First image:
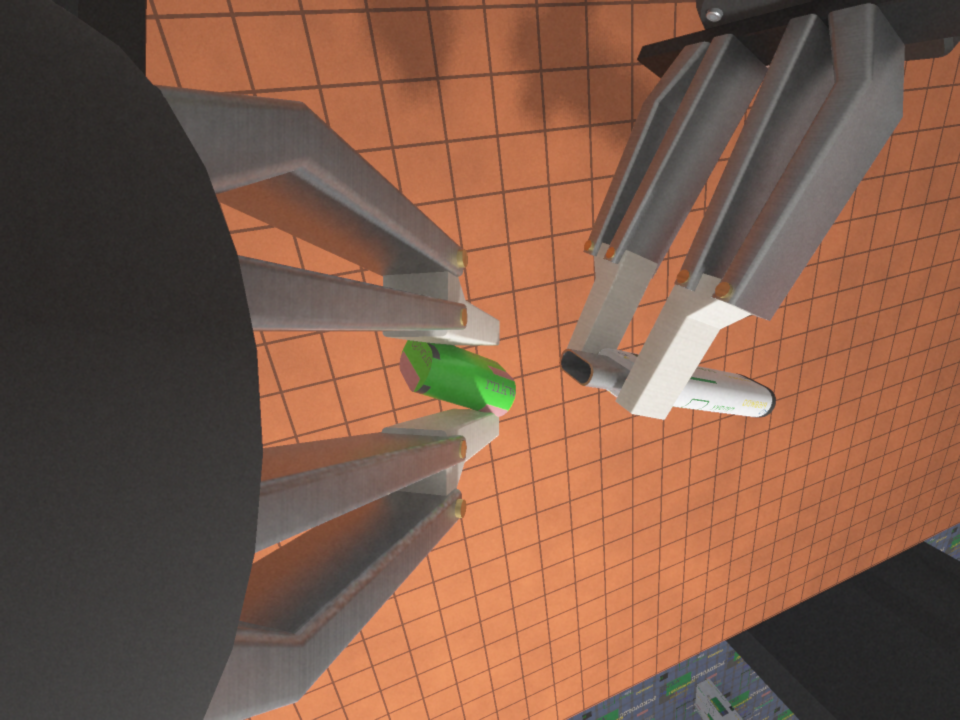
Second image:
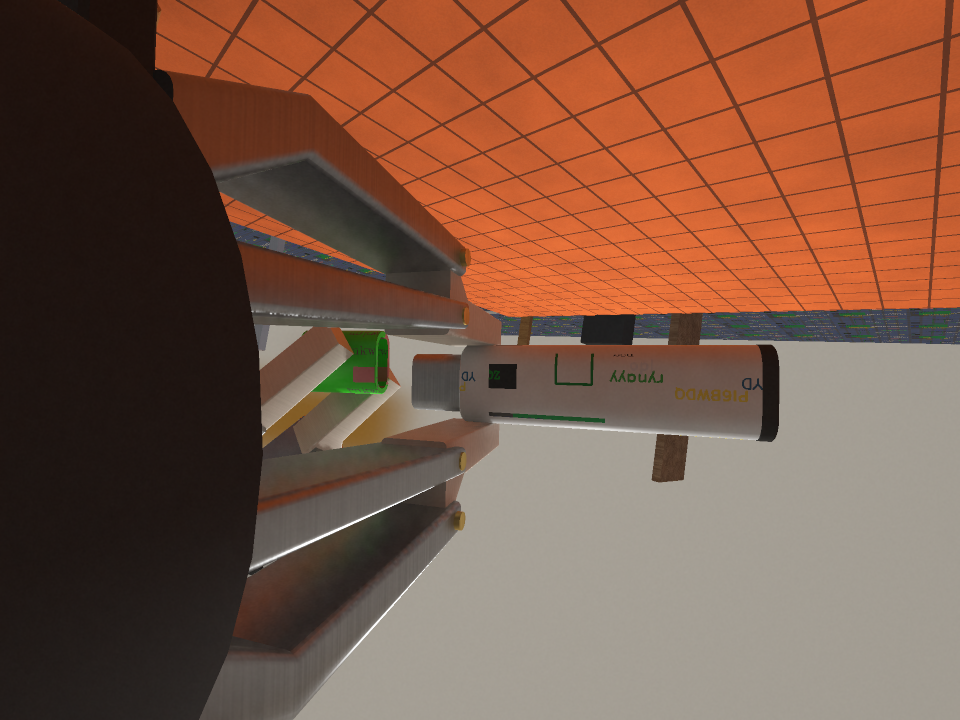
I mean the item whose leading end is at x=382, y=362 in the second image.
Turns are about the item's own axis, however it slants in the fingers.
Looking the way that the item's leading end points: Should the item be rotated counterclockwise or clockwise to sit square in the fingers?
counterclockwise

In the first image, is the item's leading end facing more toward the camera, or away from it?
away
